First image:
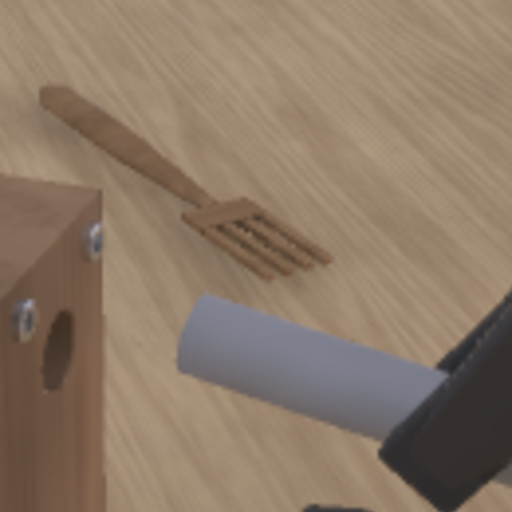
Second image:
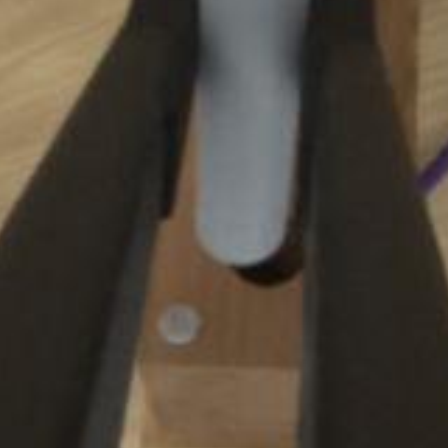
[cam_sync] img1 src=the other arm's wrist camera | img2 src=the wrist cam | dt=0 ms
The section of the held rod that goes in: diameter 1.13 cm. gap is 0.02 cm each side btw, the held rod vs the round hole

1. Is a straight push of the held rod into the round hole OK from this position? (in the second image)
No. Tilt the held rod's tail end 5 degrees left and 6 degrees closer to the camera, pivoting on its tip. Move the held rod 0.0033 m right and 0.0050 m farther from the camera. Then push it straight in.
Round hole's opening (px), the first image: (59,352)
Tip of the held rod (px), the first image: (193,333)
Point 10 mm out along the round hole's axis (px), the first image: (125,364)
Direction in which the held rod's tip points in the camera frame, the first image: [-0.88, -0.35, 0.32]
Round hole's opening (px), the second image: (268,246)
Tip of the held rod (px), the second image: (241,225)
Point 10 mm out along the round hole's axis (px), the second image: (265,216)
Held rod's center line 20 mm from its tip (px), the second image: (246,137)
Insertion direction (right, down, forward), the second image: [-0.03, 0.51, 0.86]
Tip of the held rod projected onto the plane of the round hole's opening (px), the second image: (248,282)
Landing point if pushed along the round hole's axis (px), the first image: (65,310)
